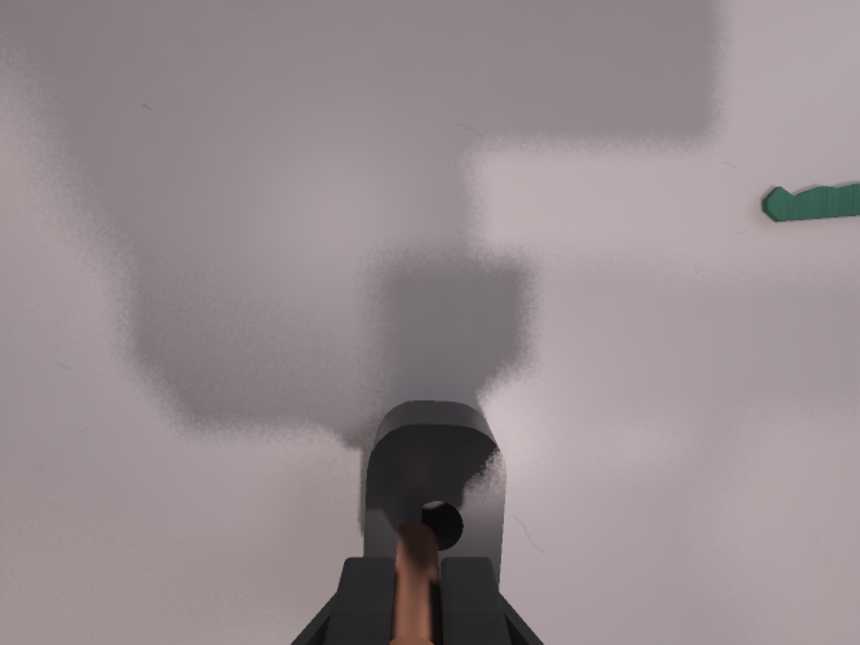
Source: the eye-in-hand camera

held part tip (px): (413, 545)
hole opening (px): (437, 526)
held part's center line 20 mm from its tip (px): (411, 617)
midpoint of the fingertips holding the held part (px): (418, 579)
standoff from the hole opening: 8.1 mm
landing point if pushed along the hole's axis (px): (413, 524)
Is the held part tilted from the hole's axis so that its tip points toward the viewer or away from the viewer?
toward
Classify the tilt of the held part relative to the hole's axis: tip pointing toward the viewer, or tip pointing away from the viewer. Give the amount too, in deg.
toward, 2°
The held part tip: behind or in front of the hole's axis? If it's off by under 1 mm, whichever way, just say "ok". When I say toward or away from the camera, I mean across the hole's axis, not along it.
ok
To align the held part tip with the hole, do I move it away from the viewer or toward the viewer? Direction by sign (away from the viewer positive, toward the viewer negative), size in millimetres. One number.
0.5
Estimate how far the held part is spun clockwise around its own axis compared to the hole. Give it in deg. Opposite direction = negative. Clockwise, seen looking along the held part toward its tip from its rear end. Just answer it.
-2
